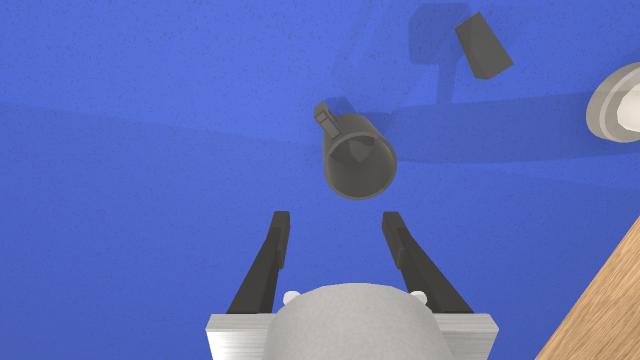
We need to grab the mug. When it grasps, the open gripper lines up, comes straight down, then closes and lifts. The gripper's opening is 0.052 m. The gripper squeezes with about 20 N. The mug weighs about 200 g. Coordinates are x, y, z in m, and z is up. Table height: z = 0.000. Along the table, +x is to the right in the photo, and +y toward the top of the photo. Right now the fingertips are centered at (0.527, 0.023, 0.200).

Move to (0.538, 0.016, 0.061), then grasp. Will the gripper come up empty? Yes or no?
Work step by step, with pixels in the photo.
Open fingertips: (313, 155) and (363, 155)
Their height above the table: 0.061 m
Way in: clear.
The fingers overlap it by 0.036 m from their tips.
Width at the pads: 0.003 m
Once gripped, the pads press on it head-on.
Weight: about 200 g
Center of mass: (349, 146), 0.028 m horizontally from the middle of where it's gripped
The pads can hold that.
Answer: No

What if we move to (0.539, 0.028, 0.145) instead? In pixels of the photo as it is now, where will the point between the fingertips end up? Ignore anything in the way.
(347, 174)

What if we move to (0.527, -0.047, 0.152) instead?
(330, 261)
